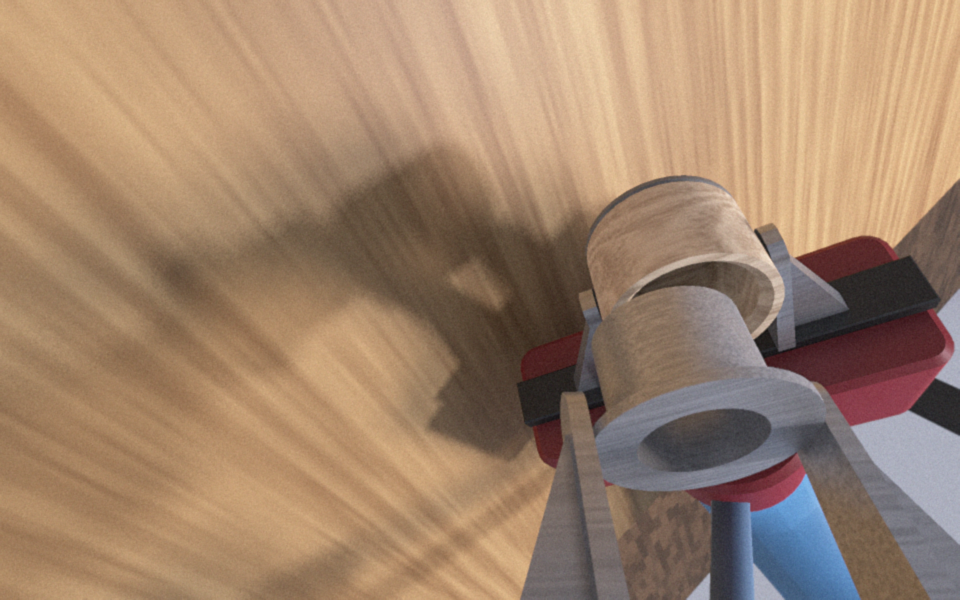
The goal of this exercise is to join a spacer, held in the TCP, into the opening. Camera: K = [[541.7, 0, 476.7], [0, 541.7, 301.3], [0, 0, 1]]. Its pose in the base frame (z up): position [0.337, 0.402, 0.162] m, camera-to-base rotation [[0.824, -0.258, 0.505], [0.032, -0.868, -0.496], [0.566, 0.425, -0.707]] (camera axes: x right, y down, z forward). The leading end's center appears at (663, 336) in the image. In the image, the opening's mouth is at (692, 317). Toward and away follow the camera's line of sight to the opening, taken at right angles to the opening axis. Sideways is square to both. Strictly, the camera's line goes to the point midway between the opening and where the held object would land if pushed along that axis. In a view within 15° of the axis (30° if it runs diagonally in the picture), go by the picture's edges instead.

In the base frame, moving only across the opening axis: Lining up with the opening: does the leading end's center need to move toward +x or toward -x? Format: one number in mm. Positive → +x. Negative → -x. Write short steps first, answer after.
Move to the right ≈ 6.5 mm, along [0.66, 0.48, 0.58]
Move further from the camera ≈ 8.0 mm, along [0.56, -0.82, 0.04]
x: 6.5 × 0.66 + 8.0 × 0.56 = 8.8 mm
Final answer: +8.8
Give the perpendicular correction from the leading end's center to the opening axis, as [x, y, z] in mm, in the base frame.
[8.8, -3.5, 4.1]
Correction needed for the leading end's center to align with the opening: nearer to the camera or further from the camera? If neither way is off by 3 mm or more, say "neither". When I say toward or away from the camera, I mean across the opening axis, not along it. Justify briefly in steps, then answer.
Leading end at (663, 336), opening at (692, 317)
Gap along the axis ≈ 8.1 mm
Pushed straight in, it lands at (652, 305)
Its miss has a component of 24.4 px nearer to the camera
Scale that way ≈ 3.03 px/mm
Offset = 24.4 / 3.03 = 8.1 mm
Final answer: Further
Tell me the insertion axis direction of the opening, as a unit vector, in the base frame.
[0.50, 0.30, -0.82]
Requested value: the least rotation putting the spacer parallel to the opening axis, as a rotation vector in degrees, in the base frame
[0, -1, 0]
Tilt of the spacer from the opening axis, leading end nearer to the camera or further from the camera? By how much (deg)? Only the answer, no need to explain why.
Nearer, 1°
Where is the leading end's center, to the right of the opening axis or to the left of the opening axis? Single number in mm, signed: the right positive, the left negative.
-6.5
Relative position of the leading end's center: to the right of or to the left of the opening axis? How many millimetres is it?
Left, 6.5 mm
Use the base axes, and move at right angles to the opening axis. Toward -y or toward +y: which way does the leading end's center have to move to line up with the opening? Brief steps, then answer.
Move to the right ≈ 6.5 mm, along [0.66, 0.48, 0.58]
Move further from the camera ≈ 8.0 mm, along [0.56, -0.82, 0.04]
y: 6.5 × 0.48 + 8.0 × -0.82 = -3.4 mm
Final answer: -y
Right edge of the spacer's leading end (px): (737, 311)
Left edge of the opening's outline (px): (627, 338)
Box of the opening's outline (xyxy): [625, 268, 763, 357]
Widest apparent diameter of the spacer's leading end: 151 px
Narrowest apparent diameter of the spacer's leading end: 84 px
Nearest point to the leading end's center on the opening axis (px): (705, 347)
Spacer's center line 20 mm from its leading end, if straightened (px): (696, 429)
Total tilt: 1°
